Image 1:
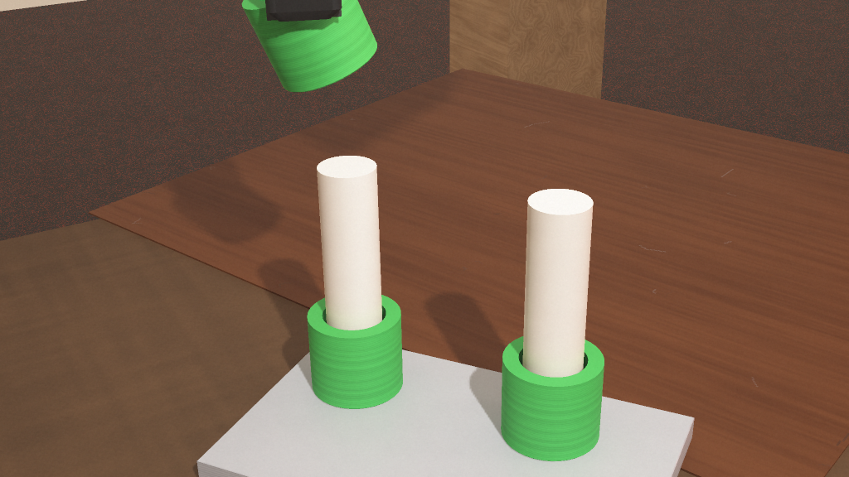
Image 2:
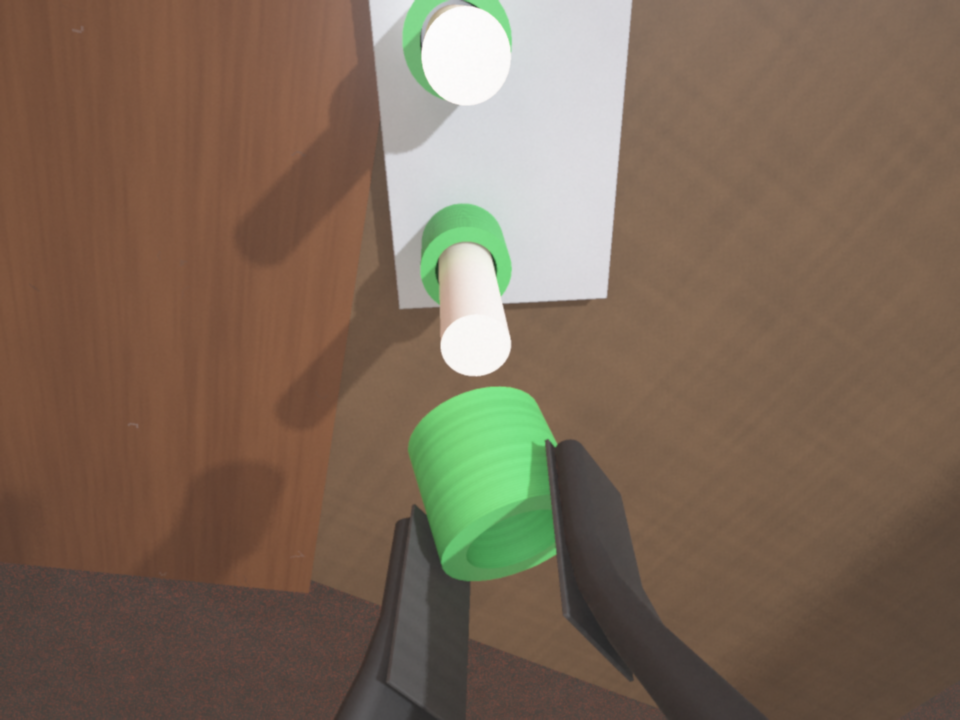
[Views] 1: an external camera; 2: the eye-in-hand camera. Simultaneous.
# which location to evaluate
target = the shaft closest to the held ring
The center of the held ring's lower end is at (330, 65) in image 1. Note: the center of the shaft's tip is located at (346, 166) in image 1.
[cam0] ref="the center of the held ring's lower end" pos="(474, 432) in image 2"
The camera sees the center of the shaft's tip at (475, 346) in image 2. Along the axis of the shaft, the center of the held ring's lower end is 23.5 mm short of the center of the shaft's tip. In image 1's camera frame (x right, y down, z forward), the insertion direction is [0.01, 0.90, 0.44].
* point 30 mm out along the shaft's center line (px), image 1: (340, 40)
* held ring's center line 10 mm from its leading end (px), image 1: (311, 26)
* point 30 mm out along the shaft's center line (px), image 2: (487, 437)
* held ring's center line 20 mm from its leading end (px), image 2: (515, 535)
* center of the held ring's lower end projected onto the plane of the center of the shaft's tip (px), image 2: (467, 363)
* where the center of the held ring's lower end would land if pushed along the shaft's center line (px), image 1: (335, 161)

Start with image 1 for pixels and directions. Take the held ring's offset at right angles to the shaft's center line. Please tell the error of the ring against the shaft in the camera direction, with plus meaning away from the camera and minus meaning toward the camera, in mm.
+4 mm

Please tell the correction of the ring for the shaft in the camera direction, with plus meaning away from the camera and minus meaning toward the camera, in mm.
-4 mm

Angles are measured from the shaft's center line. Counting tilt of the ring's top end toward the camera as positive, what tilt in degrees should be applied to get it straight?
-4°

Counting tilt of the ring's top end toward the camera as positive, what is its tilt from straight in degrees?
4°

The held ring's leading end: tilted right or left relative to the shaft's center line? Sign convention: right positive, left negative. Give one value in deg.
21

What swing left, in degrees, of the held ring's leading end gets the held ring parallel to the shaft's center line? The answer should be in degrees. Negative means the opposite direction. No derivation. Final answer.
21

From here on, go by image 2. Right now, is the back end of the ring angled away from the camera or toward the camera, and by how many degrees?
Away from the camera, 18 degrees

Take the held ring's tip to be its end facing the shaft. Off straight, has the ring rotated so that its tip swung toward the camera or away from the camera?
Toward the camera
